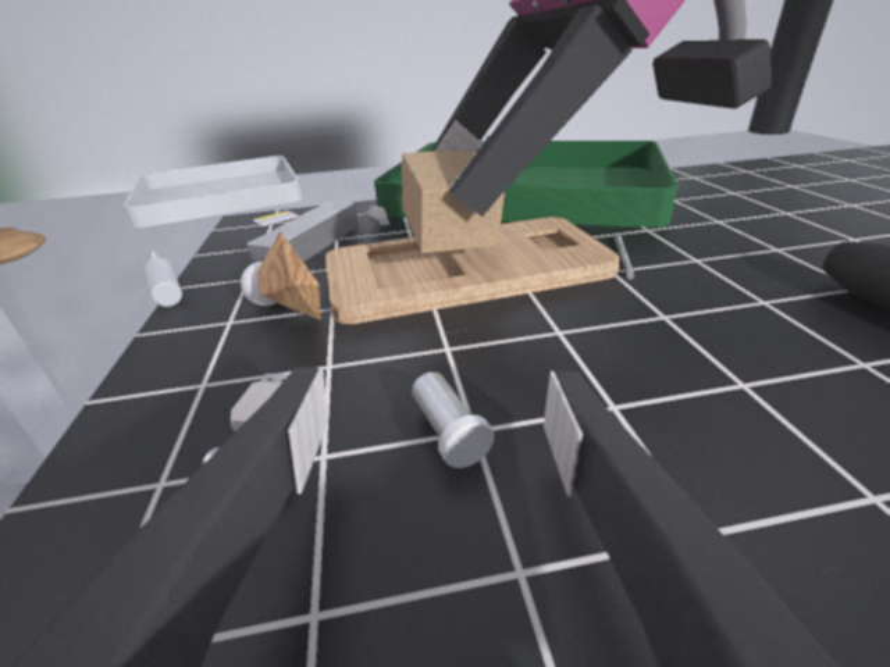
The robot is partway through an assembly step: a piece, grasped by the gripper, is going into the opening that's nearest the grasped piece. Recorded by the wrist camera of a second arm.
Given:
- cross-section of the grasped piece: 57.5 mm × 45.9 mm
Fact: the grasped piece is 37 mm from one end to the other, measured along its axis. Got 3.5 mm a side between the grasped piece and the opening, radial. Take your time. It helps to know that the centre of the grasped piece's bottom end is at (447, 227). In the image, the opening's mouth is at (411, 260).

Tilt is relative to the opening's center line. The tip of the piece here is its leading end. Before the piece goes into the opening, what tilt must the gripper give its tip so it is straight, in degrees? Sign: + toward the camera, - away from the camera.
+8°

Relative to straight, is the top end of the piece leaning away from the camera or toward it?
It leans 8 degrees toward the camera.

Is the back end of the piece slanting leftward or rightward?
It slants rightward.

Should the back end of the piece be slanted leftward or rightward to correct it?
It should be slanted leftward.

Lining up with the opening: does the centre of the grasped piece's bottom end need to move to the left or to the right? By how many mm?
24.1 mm left

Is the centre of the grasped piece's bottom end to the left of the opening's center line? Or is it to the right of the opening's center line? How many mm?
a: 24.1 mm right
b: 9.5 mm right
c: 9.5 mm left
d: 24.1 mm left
a

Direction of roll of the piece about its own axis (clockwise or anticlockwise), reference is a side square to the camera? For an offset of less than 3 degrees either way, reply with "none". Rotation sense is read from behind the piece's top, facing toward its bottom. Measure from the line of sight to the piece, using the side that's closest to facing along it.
anticlockwise

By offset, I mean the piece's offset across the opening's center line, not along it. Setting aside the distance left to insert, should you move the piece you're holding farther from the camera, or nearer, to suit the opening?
Nearer

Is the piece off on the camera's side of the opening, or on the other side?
the other side
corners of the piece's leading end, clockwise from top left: (403, 210), (468, 205), (496, 245), (422, 253)
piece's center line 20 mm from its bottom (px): (449, 196)
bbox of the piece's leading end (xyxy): [403, 205, 496, 253]
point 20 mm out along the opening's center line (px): (408, 230)
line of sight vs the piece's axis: 63 degrees
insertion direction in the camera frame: [0.06, 0.84, 0.54]
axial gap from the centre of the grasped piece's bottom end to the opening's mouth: 18.4 mm
